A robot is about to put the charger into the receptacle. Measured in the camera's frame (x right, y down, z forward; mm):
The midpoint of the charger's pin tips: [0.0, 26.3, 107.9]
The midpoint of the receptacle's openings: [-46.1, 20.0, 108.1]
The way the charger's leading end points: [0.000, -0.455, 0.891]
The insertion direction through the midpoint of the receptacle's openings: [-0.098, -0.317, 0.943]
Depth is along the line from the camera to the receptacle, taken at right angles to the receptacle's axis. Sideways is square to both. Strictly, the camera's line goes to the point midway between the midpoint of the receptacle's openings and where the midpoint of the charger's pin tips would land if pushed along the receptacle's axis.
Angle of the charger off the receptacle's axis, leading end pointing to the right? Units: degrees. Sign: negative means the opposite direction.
3
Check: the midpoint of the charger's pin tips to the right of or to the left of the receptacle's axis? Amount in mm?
right, 45.7 mm
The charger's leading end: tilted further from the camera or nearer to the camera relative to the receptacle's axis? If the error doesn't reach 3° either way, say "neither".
nearer
